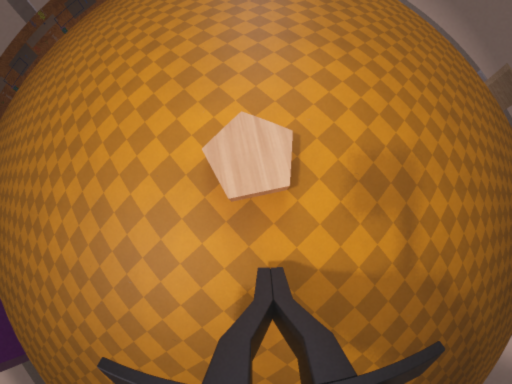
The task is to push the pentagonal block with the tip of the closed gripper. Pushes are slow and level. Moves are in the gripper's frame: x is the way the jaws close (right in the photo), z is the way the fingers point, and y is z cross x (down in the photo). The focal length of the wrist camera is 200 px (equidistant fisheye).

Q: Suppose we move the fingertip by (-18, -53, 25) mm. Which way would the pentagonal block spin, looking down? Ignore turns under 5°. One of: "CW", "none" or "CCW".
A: CW
